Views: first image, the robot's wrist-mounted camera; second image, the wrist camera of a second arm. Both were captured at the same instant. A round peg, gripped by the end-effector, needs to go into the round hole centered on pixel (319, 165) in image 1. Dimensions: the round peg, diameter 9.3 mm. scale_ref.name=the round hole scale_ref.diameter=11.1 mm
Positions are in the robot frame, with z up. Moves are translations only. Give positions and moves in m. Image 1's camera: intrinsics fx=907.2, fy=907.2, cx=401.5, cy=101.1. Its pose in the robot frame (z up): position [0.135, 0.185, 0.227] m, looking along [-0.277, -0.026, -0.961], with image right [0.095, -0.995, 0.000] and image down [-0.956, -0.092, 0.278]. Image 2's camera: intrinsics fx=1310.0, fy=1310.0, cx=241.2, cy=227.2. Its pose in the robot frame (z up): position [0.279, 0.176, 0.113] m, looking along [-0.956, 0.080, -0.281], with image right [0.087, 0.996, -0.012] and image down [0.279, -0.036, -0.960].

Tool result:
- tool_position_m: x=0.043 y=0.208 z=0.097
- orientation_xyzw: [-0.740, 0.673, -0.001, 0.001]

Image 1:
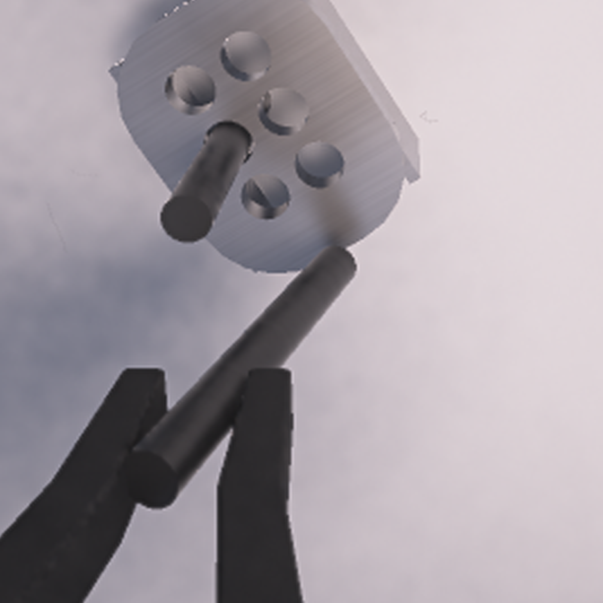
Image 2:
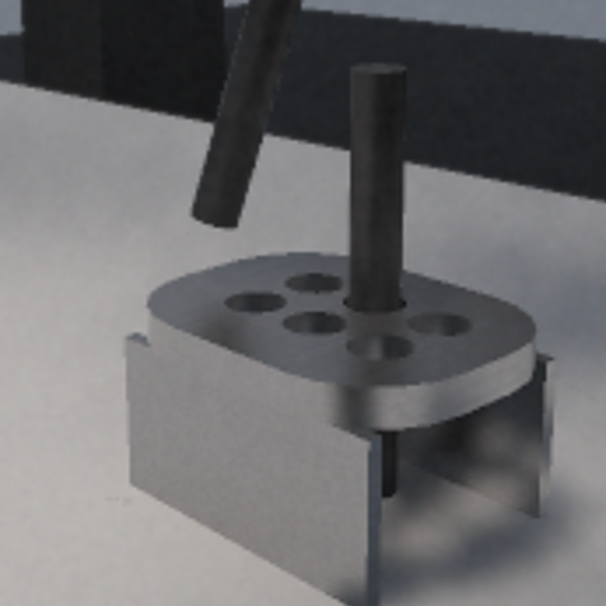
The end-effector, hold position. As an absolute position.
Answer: x=0.043 y=0.208 z=0.097

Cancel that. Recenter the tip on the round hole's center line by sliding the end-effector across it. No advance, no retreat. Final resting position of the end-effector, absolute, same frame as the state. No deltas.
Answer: x=0.062 y=0.214 z=0.097
